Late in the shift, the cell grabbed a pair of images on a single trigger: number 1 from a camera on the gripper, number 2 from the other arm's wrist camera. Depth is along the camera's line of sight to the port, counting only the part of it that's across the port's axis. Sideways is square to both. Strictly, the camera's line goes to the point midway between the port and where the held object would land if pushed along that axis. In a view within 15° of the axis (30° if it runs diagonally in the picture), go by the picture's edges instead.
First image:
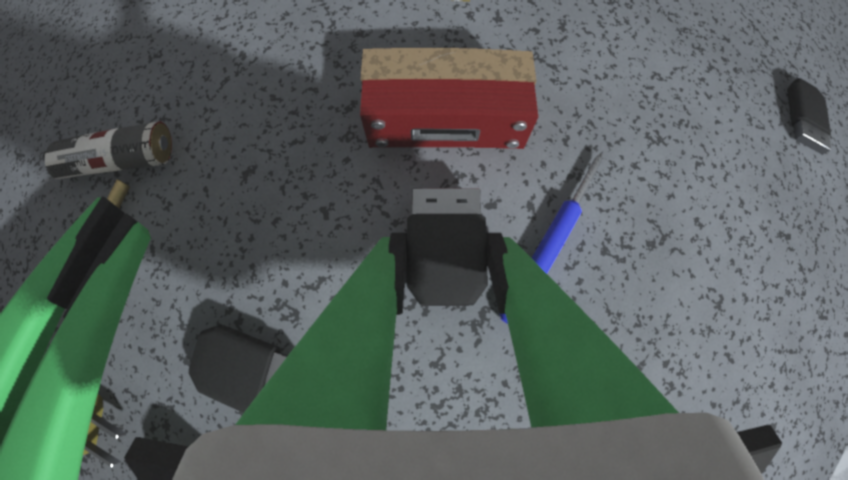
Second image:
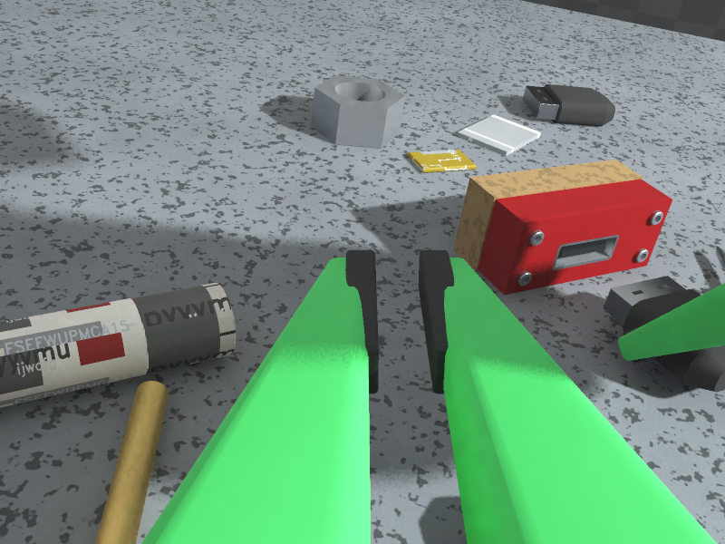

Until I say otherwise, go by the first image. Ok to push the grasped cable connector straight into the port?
Yes. It's lined up and straight, so guide it straight in.
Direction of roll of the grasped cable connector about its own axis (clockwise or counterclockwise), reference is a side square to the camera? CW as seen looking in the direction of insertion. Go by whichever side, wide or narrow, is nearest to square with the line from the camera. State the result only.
Clockwise
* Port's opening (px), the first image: (445, 134)
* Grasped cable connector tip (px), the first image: (446, 192)
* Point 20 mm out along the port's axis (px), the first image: (445, 186)
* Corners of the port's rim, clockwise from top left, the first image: (412, 129), (478, 130), (475, 139), (413, 139)
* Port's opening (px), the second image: (586, 252)
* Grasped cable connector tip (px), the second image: (635, 291)
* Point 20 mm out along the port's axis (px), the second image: (630, 288)
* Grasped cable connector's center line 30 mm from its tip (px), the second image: (715, 355)
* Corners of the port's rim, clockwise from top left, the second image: (560, 246), (617, 236), (609, 257), (554, 268)
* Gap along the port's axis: 22 mm
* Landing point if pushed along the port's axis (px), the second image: (586, 252)
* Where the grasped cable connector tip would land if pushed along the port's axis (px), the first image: (445, 134)
